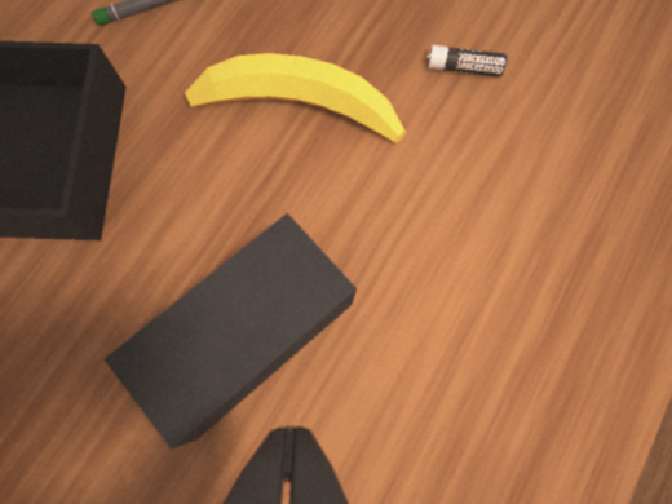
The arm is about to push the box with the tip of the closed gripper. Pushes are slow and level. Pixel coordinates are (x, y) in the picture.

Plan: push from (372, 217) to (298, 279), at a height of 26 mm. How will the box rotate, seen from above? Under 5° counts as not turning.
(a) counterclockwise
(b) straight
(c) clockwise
b
